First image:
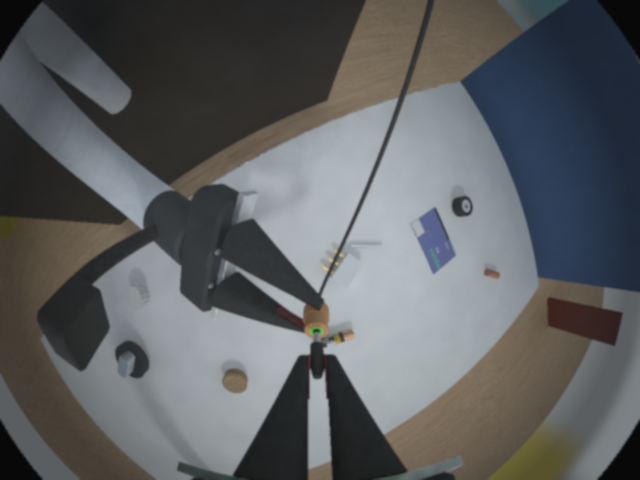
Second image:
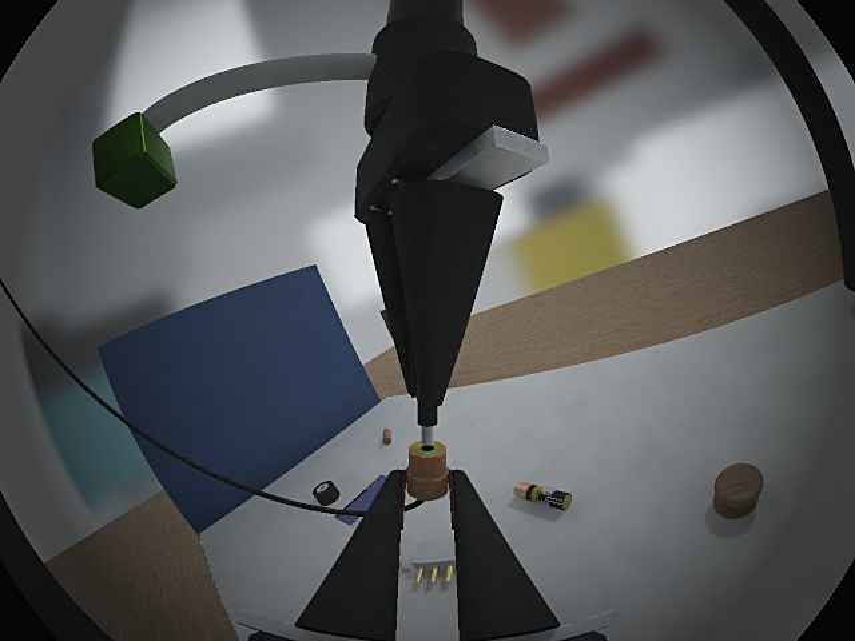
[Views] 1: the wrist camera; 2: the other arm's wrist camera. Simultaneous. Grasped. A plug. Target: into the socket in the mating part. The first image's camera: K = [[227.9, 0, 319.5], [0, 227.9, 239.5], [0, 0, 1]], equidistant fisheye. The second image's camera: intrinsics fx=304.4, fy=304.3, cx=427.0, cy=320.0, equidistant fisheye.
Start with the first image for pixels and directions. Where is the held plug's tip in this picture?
[316, 333]
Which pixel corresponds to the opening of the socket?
[316, 331]
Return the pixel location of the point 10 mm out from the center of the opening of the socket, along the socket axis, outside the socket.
[316, 342]
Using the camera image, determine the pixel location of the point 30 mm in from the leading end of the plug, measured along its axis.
[317, 368]
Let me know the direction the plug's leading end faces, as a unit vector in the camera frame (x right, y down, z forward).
[-0.03, -0.41, 0.91]
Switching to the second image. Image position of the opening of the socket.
[427, 448]
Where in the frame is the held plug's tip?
[427, 444]
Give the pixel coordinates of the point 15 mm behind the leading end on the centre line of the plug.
[427, 414]
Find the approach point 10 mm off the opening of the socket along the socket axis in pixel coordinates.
[427, 429]
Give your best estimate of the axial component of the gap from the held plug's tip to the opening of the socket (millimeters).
2.1 mm
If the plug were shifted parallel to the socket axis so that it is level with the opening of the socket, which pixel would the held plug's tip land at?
[427, 448]
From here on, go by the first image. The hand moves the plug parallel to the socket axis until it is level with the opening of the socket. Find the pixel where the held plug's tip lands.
[316, 331]
